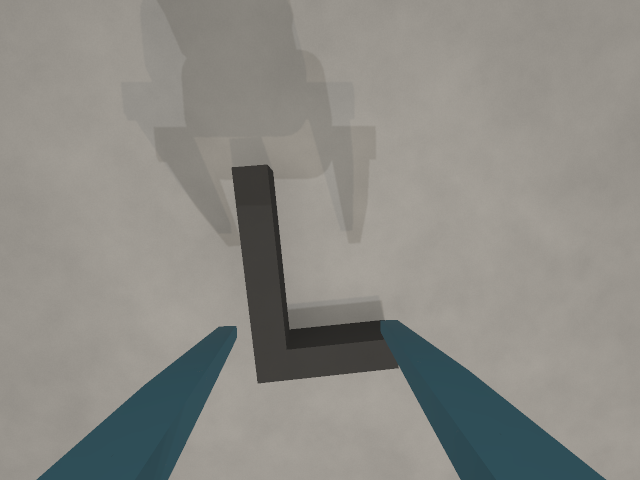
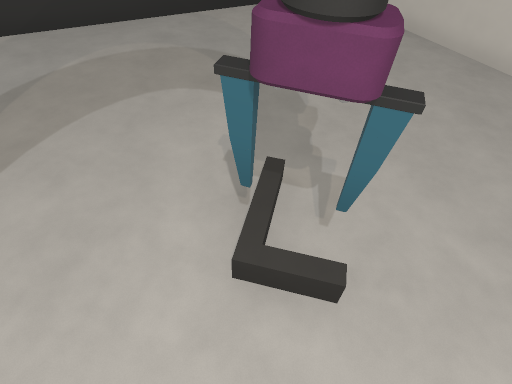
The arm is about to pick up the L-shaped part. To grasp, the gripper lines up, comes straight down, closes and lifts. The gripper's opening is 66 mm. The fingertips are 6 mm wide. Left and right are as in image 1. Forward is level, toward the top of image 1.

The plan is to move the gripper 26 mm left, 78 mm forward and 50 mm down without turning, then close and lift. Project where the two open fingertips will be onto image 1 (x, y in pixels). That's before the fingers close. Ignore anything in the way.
(209, 169) and (319, 168)

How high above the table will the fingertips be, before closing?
9 mm

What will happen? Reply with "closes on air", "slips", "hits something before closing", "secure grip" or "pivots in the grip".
secure grip
